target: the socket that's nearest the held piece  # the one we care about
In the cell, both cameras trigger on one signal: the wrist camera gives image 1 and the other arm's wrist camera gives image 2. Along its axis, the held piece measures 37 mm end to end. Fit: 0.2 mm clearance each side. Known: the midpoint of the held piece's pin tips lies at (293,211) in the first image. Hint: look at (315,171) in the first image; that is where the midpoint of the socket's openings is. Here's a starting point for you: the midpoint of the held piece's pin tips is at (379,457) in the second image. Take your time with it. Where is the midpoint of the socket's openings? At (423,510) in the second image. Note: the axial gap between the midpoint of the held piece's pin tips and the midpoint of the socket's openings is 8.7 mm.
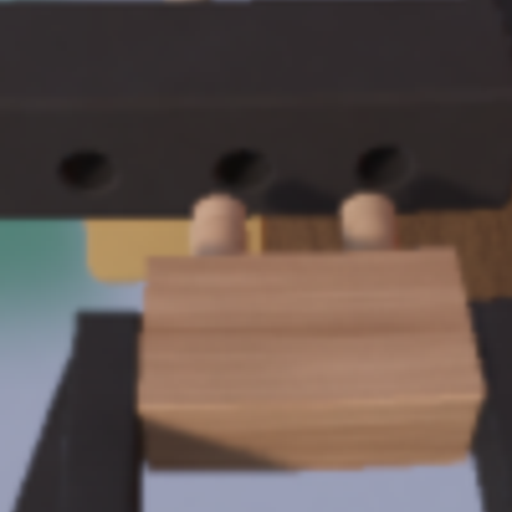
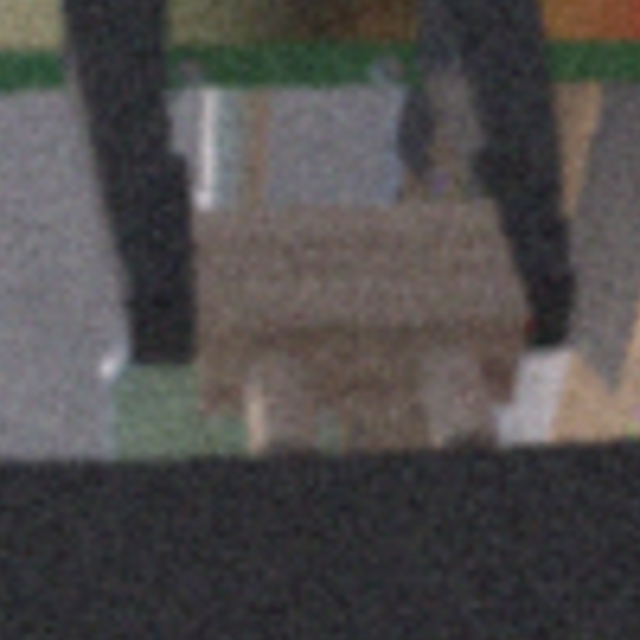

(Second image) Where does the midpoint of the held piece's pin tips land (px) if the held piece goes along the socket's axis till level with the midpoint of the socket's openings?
(389,518)

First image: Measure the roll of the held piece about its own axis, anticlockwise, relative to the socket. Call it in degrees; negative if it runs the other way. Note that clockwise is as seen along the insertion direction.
0

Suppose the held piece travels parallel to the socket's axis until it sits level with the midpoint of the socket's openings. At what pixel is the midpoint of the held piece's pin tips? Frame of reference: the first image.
(290,166)

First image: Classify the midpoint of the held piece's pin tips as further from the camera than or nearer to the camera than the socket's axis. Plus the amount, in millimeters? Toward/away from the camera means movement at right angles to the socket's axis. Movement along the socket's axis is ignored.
nearer, 1.2 mm

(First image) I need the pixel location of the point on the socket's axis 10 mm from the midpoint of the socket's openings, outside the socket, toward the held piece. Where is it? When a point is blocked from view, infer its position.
(320,222)

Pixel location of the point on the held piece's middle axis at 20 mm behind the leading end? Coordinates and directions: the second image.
(356,335)

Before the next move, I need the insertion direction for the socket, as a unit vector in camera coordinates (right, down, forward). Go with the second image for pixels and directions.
[0.01, 0.52, -0.86]

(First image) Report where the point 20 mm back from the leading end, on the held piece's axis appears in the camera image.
(302,326)

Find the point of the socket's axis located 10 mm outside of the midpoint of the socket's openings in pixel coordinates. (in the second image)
(410,441)
